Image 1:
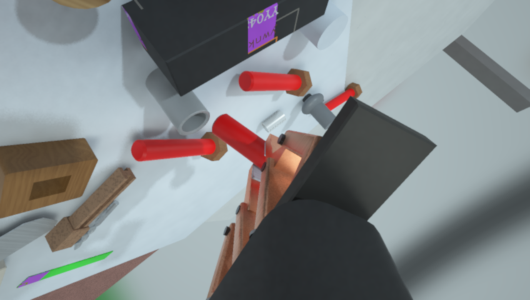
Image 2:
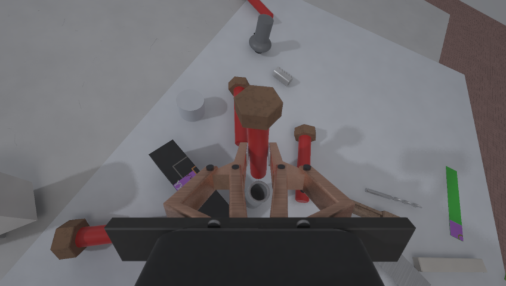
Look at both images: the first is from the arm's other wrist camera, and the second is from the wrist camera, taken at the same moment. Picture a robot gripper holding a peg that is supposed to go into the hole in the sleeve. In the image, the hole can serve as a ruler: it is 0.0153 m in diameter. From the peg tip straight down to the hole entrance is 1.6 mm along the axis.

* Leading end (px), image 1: (218, 122)
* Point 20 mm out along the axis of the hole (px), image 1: (215, 150)
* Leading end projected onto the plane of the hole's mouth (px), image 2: (258, 173)
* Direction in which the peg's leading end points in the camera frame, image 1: [-0.80, -0.57, 0.20]
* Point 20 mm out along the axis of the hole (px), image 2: (264, 186)
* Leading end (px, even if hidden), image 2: (258, 172)
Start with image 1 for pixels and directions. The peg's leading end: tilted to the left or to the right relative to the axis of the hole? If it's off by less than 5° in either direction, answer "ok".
Left
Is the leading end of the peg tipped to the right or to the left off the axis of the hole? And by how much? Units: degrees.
Left, 15°
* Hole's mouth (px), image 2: (259, 191)
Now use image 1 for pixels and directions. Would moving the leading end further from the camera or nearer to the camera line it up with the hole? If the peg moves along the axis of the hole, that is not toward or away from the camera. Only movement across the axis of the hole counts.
Nearer
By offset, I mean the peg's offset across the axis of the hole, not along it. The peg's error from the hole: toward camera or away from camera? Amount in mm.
Away from camera, 12.9 mm.
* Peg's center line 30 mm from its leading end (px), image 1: (257, 150)
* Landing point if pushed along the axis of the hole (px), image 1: (216, 120)
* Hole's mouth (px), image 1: (195, 123)
